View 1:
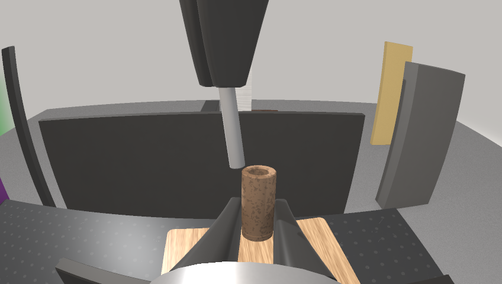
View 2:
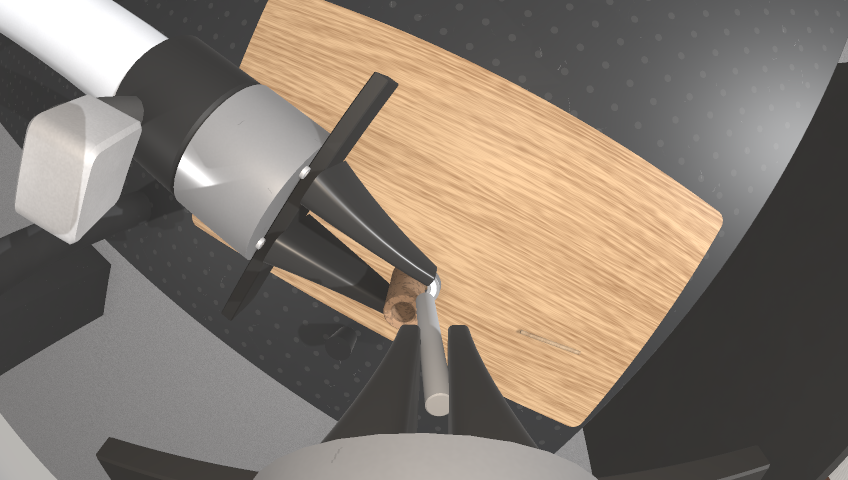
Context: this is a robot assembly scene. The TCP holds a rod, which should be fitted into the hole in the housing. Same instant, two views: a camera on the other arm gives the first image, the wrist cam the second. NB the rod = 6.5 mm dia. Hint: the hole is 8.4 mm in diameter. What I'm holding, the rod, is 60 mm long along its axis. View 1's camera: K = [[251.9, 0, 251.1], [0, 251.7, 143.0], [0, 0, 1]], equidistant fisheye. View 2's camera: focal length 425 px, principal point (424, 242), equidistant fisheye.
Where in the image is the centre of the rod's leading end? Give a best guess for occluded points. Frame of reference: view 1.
(237, 166)
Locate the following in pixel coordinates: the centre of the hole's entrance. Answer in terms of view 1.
(259, 170)
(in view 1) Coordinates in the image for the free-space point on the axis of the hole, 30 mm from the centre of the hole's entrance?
(260, 96)
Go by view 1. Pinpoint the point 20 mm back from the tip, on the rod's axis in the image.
(231, 119)
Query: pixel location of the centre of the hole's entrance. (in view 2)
(403, 313)
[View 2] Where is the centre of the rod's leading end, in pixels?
(425, 300)
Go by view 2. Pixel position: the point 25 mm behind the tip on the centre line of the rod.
(429, 333)
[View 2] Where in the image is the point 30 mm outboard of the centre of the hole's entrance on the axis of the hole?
(395, 364)
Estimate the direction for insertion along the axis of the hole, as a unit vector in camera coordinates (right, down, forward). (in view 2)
[0.04, -0.36, 0.93]
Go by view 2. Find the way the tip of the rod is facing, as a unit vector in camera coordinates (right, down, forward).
[-0.05, -0.26, 0.96]
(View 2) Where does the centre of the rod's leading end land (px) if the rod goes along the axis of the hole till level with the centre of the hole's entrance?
(425, 300)
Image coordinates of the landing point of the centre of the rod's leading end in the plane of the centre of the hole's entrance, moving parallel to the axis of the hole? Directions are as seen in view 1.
(237, 167)
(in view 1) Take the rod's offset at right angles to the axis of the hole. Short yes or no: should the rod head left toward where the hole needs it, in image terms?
No
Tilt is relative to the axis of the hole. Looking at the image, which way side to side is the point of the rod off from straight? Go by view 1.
Right
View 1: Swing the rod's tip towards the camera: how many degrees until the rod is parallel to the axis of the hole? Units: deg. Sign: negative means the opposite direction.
-1
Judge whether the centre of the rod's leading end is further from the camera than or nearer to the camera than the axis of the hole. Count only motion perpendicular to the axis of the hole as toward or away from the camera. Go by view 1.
further
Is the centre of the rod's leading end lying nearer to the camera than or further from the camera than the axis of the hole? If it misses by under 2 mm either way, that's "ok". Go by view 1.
further
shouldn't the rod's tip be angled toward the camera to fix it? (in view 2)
yes
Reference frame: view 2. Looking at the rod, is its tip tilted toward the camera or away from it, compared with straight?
away
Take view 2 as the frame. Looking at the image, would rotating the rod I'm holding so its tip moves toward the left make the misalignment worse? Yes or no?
Yes
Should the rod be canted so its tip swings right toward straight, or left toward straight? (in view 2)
Right
